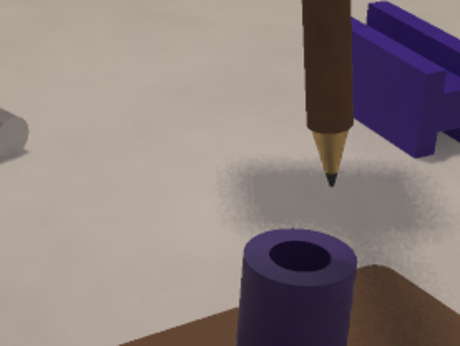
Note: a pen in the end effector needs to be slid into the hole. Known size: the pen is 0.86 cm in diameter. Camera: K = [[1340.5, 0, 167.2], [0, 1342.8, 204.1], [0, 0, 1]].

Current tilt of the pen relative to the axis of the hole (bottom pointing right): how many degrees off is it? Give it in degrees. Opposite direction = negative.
7

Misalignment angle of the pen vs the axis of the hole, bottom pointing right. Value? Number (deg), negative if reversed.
7

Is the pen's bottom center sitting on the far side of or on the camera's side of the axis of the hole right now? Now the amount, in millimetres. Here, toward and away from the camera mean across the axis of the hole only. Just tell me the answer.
2.0 mm to the far side

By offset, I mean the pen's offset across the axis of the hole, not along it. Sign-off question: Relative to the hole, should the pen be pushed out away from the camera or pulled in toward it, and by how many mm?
In toward the camera, 2.0 mm

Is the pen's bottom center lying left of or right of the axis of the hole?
Right

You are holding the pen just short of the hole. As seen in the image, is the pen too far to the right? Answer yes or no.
Yes

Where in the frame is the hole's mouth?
[300, 256]

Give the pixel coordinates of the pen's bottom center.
[331, 186]

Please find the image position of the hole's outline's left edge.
[269, 252]

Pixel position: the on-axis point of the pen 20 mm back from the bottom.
[328, 87]

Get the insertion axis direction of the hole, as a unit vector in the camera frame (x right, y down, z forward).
[-0.04, 0.88, 0.47]

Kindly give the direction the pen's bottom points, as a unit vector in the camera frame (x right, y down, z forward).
[0.08, 0.88, 0.46]

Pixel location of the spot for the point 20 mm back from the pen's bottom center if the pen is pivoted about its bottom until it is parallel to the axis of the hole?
[342, 87]

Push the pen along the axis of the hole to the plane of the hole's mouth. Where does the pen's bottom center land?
[324, 253]
